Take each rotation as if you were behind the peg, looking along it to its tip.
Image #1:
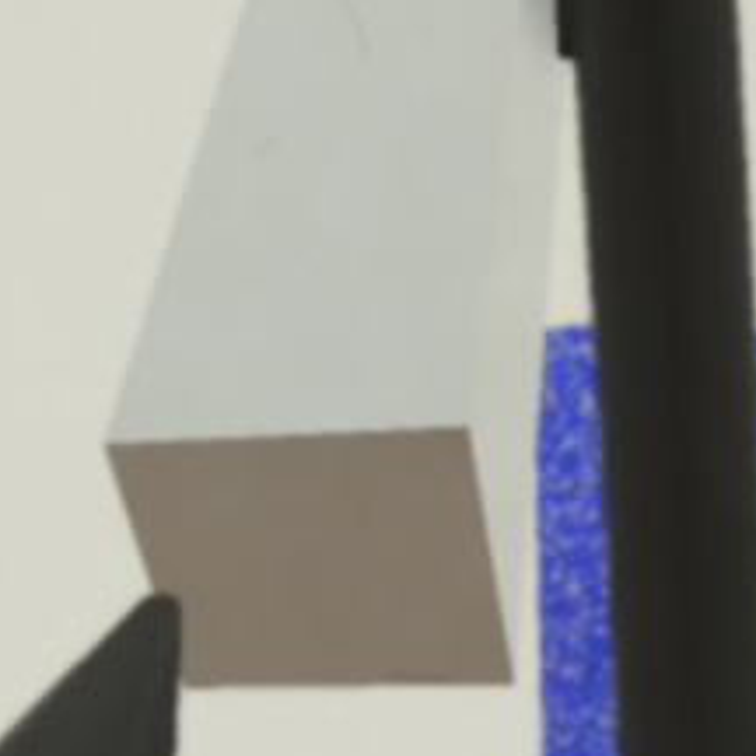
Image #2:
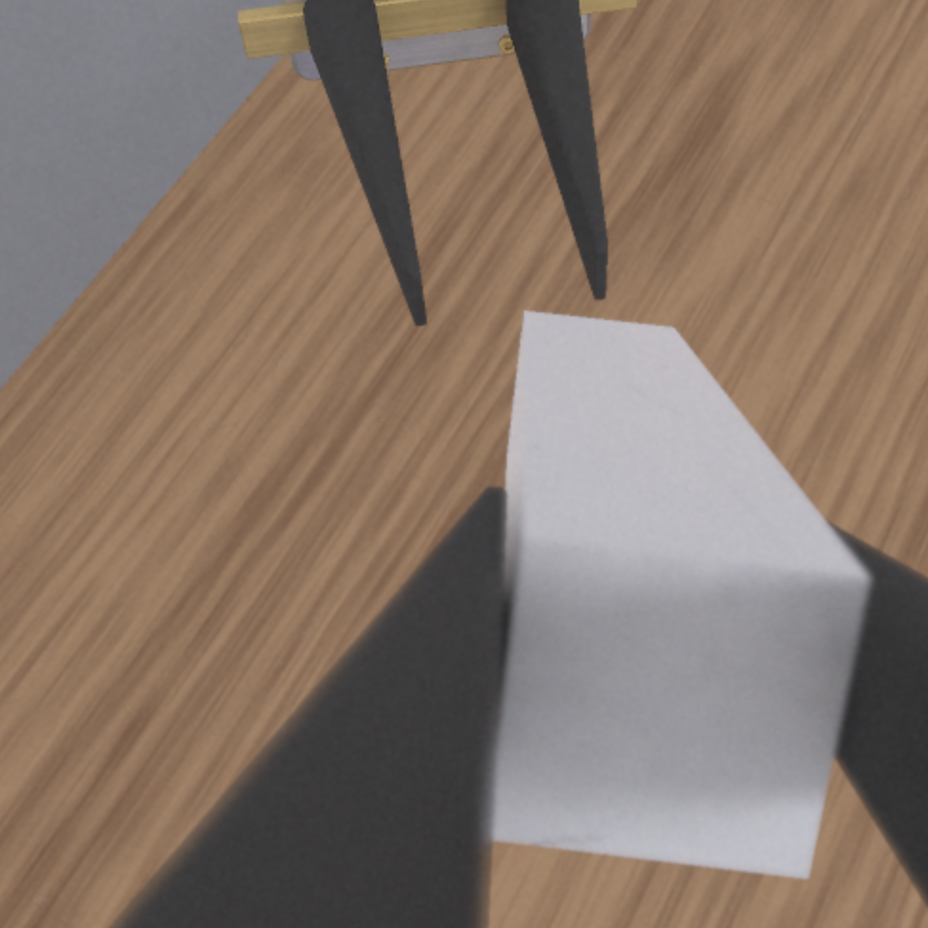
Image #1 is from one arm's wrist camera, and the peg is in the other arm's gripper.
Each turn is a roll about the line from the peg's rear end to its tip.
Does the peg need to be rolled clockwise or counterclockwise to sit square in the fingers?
Counterclockwise
